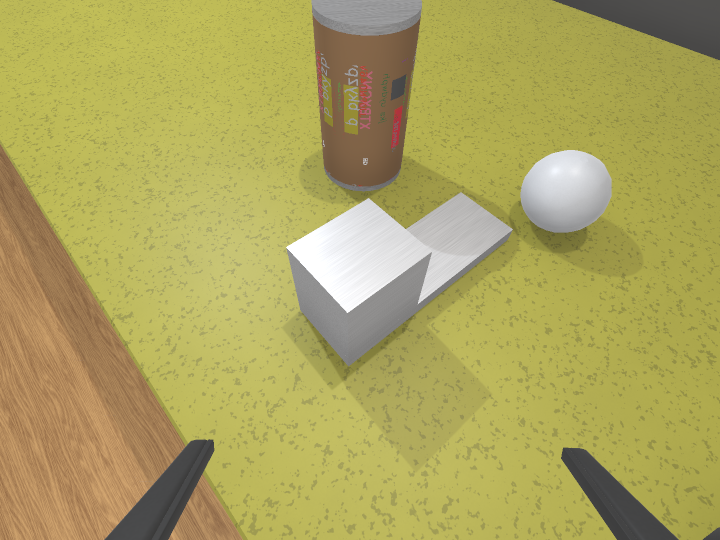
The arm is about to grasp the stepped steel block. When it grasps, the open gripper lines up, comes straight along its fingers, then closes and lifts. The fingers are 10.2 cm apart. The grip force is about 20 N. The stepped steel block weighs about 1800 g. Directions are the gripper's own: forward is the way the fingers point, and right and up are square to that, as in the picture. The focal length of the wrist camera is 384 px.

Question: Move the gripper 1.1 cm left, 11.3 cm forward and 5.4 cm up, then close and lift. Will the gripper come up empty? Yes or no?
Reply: Yes

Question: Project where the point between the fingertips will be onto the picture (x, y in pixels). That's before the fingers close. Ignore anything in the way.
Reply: (357, 216)

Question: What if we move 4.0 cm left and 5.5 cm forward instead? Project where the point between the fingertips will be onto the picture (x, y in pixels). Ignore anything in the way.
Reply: (286, 356)

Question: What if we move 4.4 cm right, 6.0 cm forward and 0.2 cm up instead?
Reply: (477, 351)

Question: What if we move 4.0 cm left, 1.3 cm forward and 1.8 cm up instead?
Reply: (261, 368)

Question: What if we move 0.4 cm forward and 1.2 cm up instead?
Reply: (388, 405)

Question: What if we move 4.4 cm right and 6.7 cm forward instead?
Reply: (474, 348)

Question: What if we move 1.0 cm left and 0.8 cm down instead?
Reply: (352, 470)

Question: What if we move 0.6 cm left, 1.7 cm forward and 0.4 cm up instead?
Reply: (366, 402)

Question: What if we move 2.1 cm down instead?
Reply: (385, 506)
